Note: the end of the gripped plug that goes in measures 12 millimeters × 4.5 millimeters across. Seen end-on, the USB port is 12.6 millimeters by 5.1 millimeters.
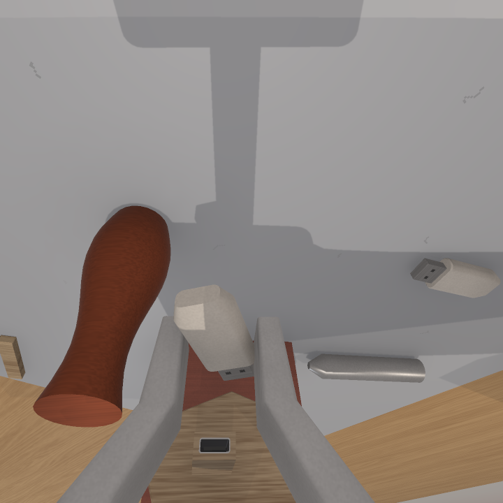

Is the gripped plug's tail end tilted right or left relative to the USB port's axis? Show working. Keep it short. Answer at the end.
Tip at (239, 373)
30 mm back along its center line: (216, 330)
If it were straight, that would be at (249, 328)
The difference has a component of 32.0 px left
At about 3.13 px/mm, that's 32.0 / 3.13 = 10.2 mm
Its tail end leans asin(10.2 / 30) = 20° that way, so its tip points right
Answer: left
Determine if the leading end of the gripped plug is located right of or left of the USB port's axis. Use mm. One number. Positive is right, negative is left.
3.7
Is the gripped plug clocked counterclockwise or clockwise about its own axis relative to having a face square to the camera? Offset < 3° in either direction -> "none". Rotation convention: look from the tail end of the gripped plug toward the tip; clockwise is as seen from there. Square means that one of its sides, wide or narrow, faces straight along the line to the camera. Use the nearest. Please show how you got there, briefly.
Across its tip, its midline runs from (223, 375) to (254, 370)
Square to the camera, that would run from (225, 381) to (252, 364)
So it's rolled about 25° clockwise
Answer: clockwise
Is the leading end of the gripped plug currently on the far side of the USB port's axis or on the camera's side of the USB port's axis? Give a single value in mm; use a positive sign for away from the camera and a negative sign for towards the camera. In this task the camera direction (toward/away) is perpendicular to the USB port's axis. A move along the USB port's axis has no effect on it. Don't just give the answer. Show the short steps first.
Tip at (239, 373), USB port at (214, 445)
Gap along the axis ≈ 42.7 mm
Pushed straight in, it lands at (229, 416)
Its miss has a component of 31.0 px away from the camera
Scale that way ≈ 2.39 px/mm
Offset = 31.0 / 2.39 = 13.0 mm
Answer: 13.0
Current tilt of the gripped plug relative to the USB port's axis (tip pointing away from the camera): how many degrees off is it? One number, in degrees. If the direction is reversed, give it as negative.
5
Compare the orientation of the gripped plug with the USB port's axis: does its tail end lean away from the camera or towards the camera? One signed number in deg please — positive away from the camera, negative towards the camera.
-5
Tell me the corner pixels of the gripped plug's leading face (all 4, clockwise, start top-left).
(224, 370), (254, 365), (254, 376), (223, 381)
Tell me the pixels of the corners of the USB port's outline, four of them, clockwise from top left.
(200, 439), (229, 438), (229, 451), (200, 452)
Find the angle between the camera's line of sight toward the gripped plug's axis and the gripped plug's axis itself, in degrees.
29°
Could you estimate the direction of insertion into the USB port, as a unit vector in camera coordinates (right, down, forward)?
[-0.14, 0.73, 0.67]
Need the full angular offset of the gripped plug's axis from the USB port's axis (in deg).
20°
